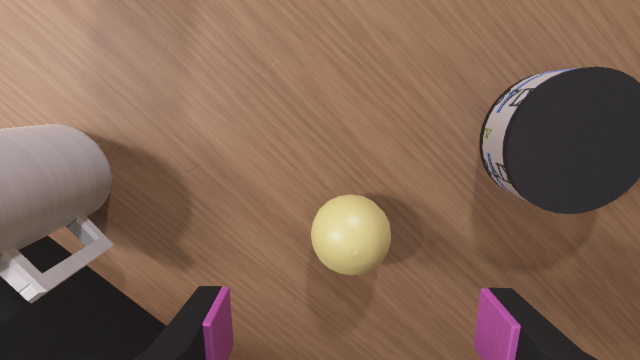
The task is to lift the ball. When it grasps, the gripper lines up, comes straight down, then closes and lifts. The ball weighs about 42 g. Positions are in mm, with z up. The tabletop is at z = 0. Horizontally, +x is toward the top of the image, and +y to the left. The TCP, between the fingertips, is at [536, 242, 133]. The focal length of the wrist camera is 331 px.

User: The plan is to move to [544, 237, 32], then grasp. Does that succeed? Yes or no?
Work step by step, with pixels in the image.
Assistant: Open fingertips: [283, 199] and [412, 199]
Their height above the table: 32 mm
Way in: clear.
The fingers overlap it by 15 mm from their tips.
They meet a corner or a slope.
That's too steep for friction to hold.
Answer: No

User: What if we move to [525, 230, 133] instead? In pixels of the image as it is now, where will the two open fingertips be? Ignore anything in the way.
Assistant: [271, 345] and [510, 346]

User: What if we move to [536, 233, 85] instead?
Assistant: [280, 250] and [450, 251]

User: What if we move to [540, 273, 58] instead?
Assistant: [212, 221] and [358, 222]

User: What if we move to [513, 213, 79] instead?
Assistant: [322, 286] and [481, 287]

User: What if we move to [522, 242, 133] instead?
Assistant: [234, 351] and [471, 353]

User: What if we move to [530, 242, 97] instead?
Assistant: [255, 273] and [437, 274]
